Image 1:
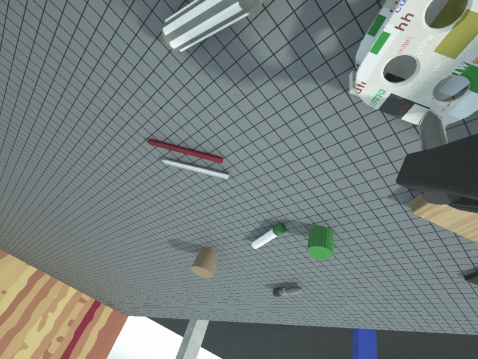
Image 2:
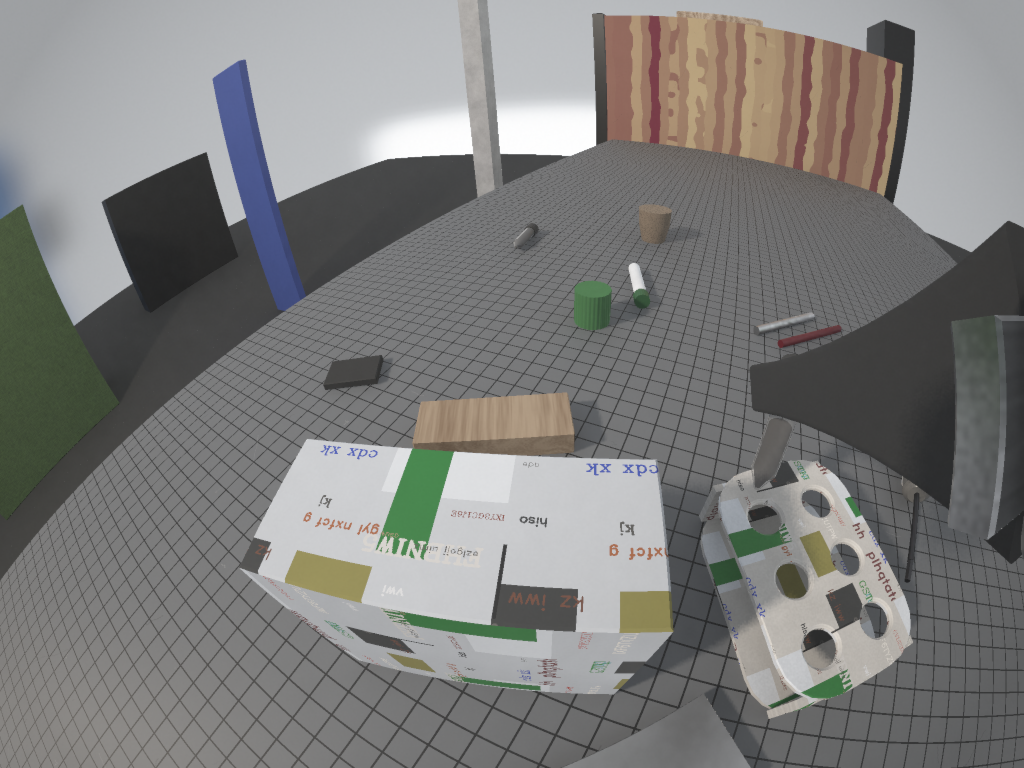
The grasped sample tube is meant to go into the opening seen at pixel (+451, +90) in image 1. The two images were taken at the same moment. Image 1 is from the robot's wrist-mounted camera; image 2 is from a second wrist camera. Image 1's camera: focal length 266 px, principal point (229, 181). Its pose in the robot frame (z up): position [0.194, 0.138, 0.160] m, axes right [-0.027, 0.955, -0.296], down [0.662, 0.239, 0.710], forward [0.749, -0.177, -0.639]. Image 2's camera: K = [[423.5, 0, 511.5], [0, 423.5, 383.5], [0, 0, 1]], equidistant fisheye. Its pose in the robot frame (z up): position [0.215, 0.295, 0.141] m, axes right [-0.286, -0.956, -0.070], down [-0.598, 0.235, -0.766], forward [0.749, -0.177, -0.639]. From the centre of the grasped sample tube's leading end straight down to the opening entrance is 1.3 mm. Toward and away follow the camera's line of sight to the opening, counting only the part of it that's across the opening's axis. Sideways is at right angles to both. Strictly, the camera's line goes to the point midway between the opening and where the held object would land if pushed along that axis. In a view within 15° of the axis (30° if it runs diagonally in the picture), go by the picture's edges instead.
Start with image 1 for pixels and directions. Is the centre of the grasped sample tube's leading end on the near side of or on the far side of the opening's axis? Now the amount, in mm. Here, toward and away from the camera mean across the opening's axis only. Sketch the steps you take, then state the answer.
Image 1: tip at (429, 111), opening at (451, 90)
Image 2: tip at (756, 487), opening at (765, 516)
Let g be the gap along the axis, d the offset away from image 1's camera, and s the offset to the right in image 1
s ≈ -10.2 mm
In image 1 it looks 4.8 mm out along the axis: 0.54 g + 0.84 d + 0.05 s = 4.8
In image 2 it looks 6.5 mm out along the axis: 0.65 g - 0.27 d - 0.71 s = 6.5
Solving: g = 1.2 mm, d = 5.6 mm
=> far side, 5.6 mm
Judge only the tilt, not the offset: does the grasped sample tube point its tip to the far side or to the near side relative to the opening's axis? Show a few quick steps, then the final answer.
If it were straight, the grasped sample tube would be seen about 35° from end-on
It's seen about 39° from end-on
Its tail end leans 39 - 35 = 4° to the far side, so its tip points to the near side
=> near side
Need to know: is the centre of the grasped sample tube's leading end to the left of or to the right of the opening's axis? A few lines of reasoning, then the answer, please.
Tip at (429, 111), opening at (451, 90)
Gap along the axis ≈ 1.3 mm
Pushed straight in, it lands at (428, 110)
Its miss has a component of 28.5 px left
Scale that way ≈ 2.8 px/mm
Offset = 28.5 / 2.8 = 10.2 mm
=> left
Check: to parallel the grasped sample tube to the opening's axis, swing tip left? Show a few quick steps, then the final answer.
Tip at (429, 111)
50 mm back along its center line: (441, 195)
If it were straight, that would be at (454, 186)
The difference has a component of 15.8 px left
At about 3.42 px/mm, that's 15.8 / 3.42 = 4.6 mm
Its tail end leans asin(4.6 / 50) = 5° that way, so its tip points right
=> yes
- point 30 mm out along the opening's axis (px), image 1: (470, 129)
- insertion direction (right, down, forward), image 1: [0.30, -0.71, 0.64]
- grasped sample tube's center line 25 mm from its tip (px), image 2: (777, 433)
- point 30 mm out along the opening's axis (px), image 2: (801, 459)
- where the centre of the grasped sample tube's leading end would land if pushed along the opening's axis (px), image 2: (755, 489)
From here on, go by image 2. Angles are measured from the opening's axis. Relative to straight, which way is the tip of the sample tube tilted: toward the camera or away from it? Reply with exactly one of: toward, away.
toward
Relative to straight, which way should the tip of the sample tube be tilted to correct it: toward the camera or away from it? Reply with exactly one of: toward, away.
away
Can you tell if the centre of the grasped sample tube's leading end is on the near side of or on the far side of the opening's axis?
far side
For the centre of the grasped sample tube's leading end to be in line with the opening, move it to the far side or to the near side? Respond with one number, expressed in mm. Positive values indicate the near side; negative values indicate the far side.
+7.9
